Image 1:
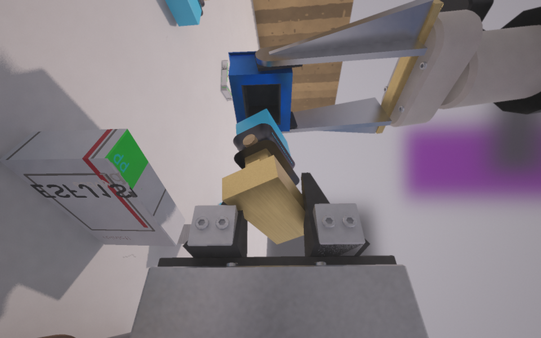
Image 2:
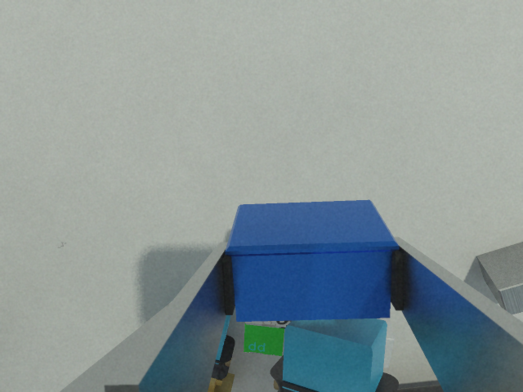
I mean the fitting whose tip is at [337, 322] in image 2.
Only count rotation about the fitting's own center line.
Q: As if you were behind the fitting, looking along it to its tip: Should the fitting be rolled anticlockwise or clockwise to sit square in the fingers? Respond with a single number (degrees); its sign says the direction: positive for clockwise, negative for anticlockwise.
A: 25
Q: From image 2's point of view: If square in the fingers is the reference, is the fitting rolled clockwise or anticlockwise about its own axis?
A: Clockwise
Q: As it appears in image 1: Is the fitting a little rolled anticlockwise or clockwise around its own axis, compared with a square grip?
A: Anticlockwise
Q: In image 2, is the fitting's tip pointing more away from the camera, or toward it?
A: Toward
